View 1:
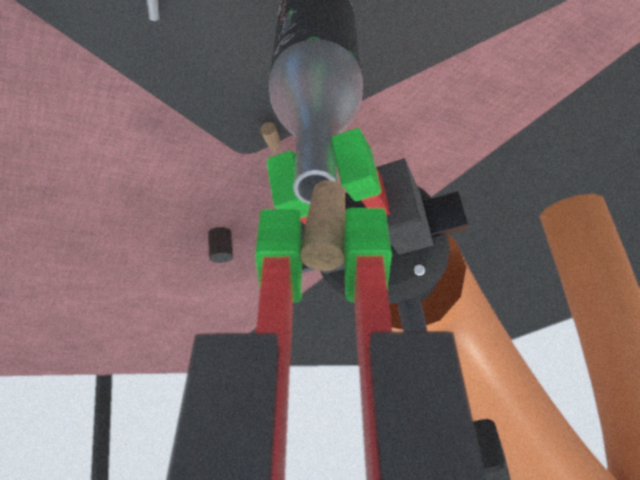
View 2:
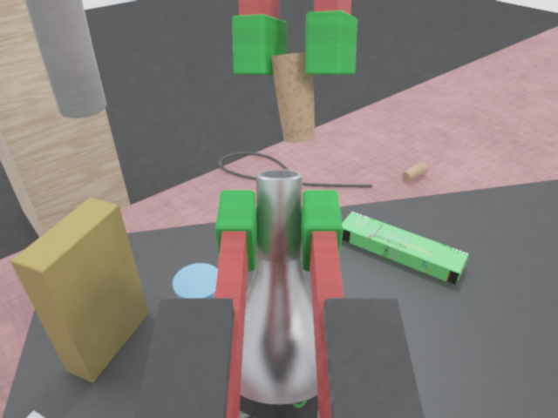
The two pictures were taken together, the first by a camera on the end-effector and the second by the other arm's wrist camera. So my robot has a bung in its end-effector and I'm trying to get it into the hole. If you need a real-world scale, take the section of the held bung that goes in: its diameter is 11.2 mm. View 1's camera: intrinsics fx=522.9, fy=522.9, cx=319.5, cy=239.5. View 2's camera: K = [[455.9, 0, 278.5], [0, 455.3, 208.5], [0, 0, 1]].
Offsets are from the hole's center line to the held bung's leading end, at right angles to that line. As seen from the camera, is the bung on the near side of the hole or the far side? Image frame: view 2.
far
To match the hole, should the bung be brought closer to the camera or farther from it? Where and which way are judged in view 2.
Closer
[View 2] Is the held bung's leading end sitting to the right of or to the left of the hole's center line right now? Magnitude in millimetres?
right, 6 mm
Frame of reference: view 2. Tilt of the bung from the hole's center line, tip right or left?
right
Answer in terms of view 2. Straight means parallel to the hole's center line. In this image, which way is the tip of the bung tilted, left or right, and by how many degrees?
Right, 6 degrees
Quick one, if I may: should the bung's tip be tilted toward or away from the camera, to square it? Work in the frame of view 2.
Toward
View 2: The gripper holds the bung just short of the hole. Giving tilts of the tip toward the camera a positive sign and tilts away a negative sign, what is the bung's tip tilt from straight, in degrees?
-2°
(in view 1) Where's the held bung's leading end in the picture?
(329, 192)
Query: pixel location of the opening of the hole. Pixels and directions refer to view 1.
(315, 188)
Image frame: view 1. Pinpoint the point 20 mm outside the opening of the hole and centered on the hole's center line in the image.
(315, 231)
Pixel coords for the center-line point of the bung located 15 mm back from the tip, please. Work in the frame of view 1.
(325, 228)
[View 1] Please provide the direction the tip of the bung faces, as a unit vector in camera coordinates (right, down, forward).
[0.09, -0.75, 0.65]
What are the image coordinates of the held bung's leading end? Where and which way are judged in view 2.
(299, 139)
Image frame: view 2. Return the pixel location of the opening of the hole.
(279, 174)
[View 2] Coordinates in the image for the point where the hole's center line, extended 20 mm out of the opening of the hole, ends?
(279, 107)
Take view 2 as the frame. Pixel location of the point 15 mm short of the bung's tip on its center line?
(294, 89)
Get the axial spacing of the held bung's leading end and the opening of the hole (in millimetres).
10 mm
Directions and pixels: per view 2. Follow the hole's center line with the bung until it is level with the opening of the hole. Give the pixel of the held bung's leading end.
(299, 170)
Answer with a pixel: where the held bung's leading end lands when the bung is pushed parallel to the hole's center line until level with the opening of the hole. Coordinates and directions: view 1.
(328, 171)
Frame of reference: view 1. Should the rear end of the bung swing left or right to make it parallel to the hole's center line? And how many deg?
right, 5 degrees
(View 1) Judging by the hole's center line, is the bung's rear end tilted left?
yes
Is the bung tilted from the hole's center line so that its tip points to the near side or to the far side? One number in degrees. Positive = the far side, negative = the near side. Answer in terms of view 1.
-4
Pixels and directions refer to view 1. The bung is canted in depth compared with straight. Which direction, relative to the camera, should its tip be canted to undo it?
Away from the camera
